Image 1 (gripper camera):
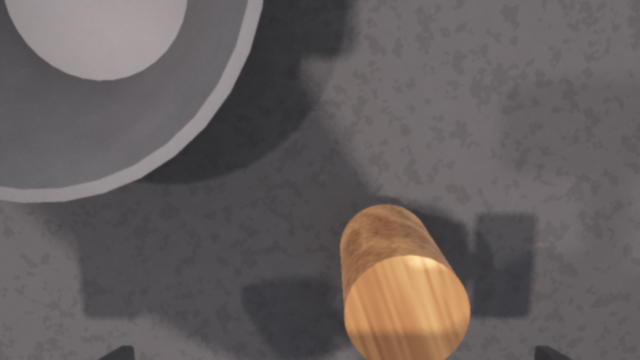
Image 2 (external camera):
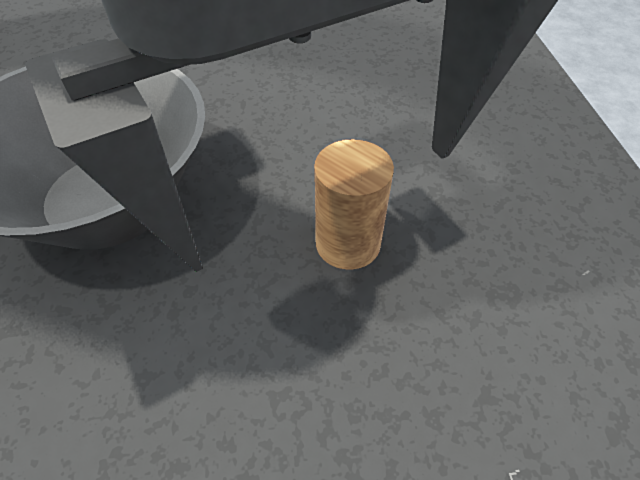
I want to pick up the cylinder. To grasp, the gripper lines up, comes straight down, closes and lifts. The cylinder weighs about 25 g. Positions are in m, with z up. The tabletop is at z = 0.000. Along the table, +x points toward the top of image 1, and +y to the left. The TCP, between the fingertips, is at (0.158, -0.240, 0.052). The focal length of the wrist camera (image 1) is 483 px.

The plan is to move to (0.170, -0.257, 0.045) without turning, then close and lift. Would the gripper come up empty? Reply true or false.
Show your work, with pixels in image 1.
Open fingertips: (202, 304) and (593, 303)
Their height above the table: 0.045 m
Way in: clear.
The fingers overlap it by 0.006 m from their tips.
Width at the pads: 0.031 m
Once gripped, the pads press on it head-on.
Weight: about 25 g
Center of mass: (393, 275), 0.000 m horizontally from the middle of where it's gripped
The pads can hold that.
Answer: false

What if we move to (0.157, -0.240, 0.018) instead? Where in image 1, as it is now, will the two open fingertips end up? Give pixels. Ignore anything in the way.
(175, 302) and (491, 301)

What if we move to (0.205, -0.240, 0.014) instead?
(170, 156) and (497, 153)

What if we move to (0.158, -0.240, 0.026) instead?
(167, 311) and (499, 310)

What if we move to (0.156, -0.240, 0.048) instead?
(139, 355) and (529, 355)
